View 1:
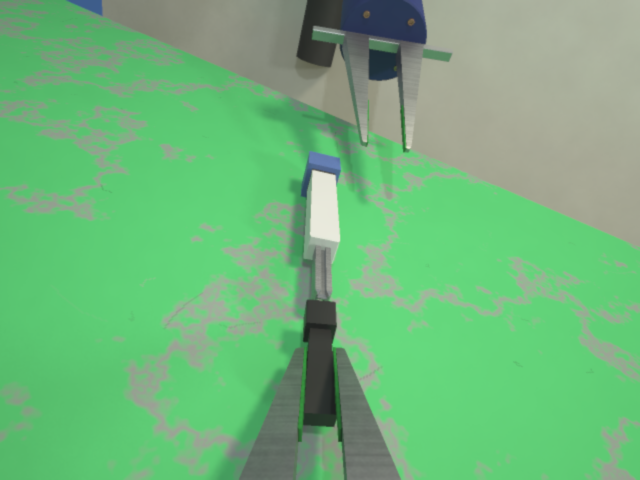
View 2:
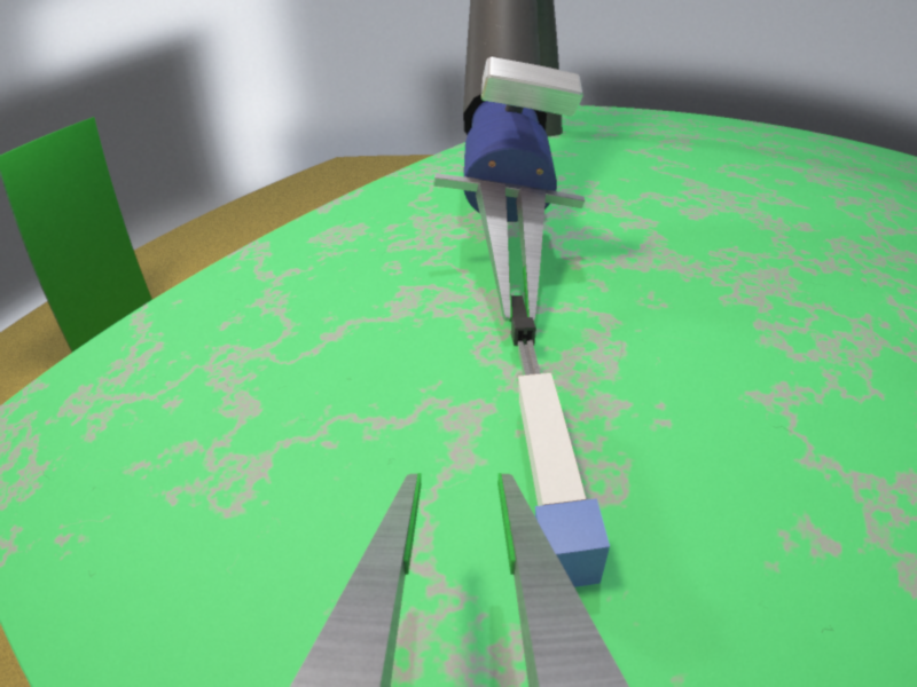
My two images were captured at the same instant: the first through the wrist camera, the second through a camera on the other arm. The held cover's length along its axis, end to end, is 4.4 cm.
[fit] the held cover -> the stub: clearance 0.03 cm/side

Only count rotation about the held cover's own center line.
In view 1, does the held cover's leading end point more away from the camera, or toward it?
away
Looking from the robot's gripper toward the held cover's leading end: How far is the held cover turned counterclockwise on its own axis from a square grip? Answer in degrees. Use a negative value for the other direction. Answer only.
-8
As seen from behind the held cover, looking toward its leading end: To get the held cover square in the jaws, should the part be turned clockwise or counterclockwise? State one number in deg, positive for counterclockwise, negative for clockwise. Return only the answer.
8
